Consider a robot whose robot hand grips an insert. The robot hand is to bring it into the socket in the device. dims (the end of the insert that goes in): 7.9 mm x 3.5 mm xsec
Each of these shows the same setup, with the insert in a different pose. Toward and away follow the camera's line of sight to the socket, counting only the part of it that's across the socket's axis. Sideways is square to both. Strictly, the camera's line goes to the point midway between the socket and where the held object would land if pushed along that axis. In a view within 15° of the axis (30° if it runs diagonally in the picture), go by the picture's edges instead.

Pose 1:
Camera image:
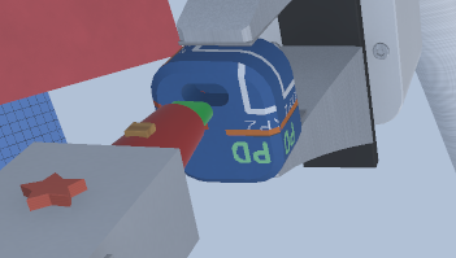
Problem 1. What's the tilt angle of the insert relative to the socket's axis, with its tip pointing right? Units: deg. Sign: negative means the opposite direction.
0.0
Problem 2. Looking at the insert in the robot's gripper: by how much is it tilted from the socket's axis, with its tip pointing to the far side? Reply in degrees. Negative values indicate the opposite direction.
0.0
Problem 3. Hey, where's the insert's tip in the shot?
(192, 109)
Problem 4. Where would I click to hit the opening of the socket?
(205, 94)
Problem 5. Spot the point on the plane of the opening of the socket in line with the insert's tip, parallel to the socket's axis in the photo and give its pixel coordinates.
(204, 95)

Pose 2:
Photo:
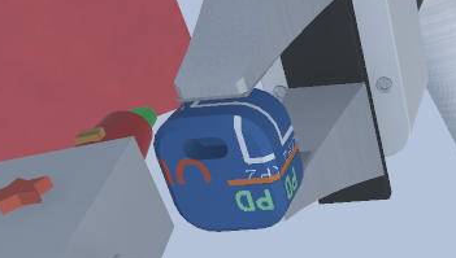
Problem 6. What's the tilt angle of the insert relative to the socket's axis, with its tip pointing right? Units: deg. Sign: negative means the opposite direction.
-5.9
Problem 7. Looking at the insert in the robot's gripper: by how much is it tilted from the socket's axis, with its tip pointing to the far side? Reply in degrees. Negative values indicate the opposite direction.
7.5
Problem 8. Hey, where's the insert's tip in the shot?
(135, 117)
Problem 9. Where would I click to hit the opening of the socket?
(205, 148)
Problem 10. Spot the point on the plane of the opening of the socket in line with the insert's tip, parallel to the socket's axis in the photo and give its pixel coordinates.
(147, 105)

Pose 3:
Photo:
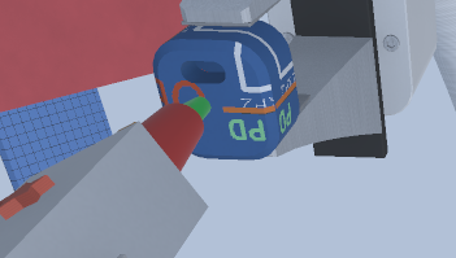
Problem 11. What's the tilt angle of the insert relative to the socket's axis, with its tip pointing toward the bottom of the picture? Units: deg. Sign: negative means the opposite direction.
-2.5
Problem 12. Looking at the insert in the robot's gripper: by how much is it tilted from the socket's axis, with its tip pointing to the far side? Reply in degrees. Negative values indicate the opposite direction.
1.9
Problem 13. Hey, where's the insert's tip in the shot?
(192, 109)
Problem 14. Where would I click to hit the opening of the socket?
(203, 72)
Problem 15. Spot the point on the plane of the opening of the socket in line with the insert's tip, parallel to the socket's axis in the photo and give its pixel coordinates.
(222, 81)

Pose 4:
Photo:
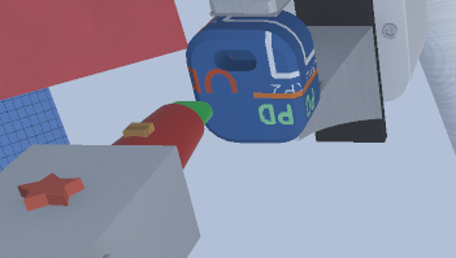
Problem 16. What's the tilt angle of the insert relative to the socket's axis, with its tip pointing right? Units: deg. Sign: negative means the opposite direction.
0.0
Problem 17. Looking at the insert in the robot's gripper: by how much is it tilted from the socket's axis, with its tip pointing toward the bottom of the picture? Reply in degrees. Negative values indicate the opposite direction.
0.0
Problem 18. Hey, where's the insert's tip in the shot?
(192, 109)
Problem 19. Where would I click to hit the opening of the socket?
(235, 60)
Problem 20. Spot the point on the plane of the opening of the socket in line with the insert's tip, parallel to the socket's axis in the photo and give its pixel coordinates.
(235, 60)

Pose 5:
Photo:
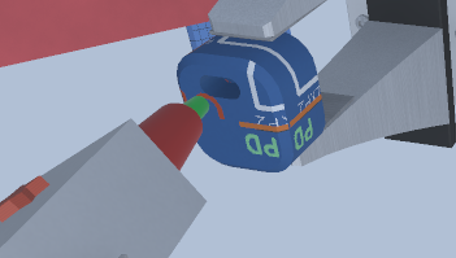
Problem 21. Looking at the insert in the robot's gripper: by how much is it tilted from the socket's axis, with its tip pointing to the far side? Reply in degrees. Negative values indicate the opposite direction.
15.0
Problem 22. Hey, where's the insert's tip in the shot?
(191, 109)
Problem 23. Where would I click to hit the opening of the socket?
(219, 87)
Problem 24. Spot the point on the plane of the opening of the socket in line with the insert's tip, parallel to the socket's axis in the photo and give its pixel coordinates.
(230, 80)

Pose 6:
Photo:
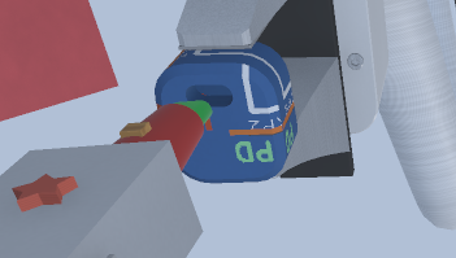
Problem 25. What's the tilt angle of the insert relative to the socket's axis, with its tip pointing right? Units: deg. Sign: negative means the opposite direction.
4.9
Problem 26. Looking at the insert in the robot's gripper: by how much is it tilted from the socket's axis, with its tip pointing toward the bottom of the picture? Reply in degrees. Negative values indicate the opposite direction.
-1.7
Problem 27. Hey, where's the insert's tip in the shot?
(191, 109)
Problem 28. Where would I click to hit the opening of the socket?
(209, 96)
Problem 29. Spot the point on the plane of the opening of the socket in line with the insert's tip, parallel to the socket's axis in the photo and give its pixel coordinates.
(207, 88)

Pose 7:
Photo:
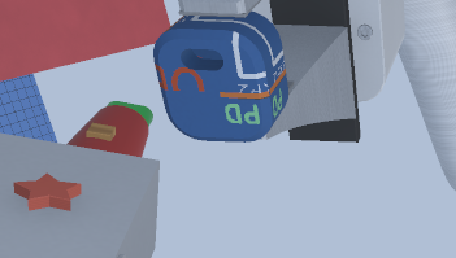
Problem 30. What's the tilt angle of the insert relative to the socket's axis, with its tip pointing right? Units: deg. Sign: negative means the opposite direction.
-10.0
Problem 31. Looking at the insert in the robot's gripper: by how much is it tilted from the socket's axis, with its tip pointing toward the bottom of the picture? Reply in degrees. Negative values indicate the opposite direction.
0.1
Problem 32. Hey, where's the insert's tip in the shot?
(130, 111)
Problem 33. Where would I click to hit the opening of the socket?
(202, 59)
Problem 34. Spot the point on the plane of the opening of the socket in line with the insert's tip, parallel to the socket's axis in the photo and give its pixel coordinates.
(186, 57)
